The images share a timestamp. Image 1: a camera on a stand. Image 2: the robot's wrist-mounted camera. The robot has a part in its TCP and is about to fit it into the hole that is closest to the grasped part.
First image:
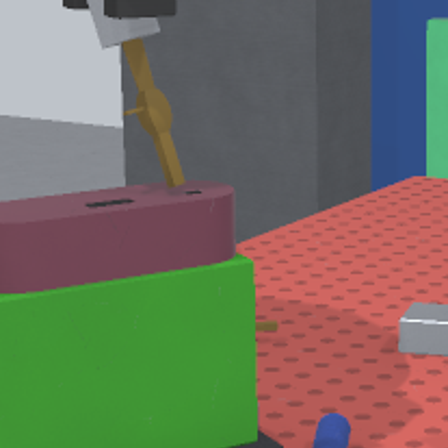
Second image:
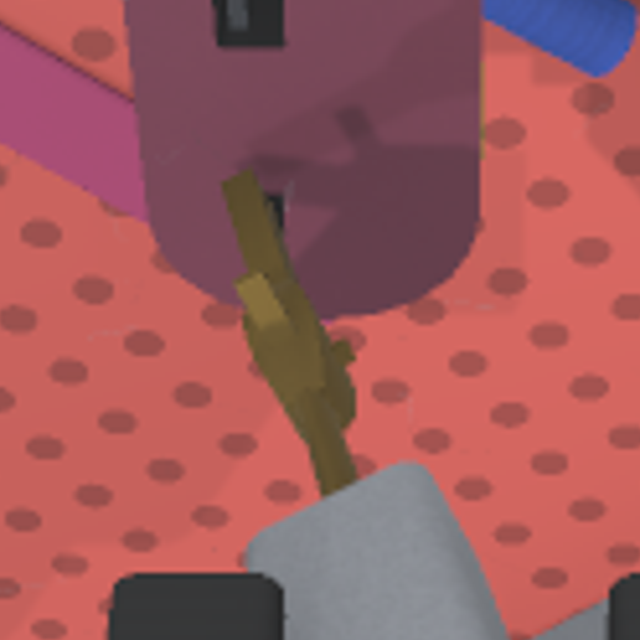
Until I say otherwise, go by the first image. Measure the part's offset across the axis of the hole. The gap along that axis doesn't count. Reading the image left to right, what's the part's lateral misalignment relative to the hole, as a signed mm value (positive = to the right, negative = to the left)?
-4.1 mm
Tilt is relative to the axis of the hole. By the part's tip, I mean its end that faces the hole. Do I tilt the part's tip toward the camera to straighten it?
No.
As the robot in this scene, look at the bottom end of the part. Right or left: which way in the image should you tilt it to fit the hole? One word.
left
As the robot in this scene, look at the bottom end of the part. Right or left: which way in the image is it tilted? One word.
right
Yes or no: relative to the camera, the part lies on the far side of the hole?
No
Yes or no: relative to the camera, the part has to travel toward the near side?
No
